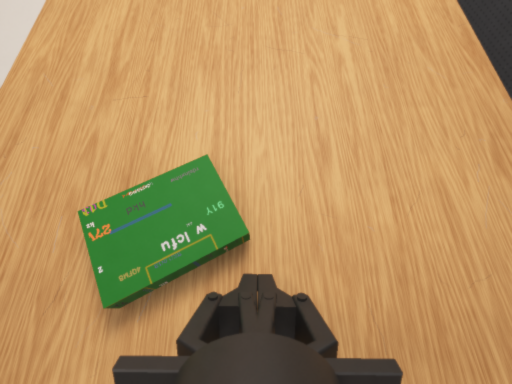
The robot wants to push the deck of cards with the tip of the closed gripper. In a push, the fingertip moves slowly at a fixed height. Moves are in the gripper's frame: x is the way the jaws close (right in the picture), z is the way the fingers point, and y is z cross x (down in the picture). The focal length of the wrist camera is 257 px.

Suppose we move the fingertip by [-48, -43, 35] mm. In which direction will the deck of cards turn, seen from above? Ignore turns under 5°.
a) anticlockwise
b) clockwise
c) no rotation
a

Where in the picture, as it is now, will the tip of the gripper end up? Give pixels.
[182, 193]

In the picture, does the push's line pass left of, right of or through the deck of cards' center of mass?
Right of it

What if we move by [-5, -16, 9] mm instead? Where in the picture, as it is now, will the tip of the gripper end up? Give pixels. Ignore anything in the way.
[248, 254]

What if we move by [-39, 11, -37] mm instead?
[163, 364]
